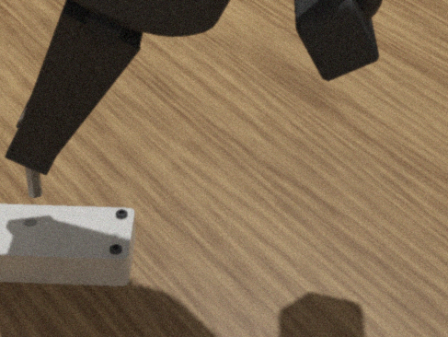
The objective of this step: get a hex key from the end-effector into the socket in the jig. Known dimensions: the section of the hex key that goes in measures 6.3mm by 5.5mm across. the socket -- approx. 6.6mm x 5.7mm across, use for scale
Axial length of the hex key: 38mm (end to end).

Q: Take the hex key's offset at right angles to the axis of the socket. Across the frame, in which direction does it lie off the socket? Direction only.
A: right
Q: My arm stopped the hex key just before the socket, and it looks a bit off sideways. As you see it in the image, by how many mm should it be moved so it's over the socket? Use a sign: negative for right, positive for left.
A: +3.5 mm
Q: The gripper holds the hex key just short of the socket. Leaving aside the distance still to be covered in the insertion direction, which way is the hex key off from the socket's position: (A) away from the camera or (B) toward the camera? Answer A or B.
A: B
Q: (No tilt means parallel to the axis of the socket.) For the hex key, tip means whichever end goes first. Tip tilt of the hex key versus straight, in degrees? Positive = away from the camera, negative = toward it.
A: -11°
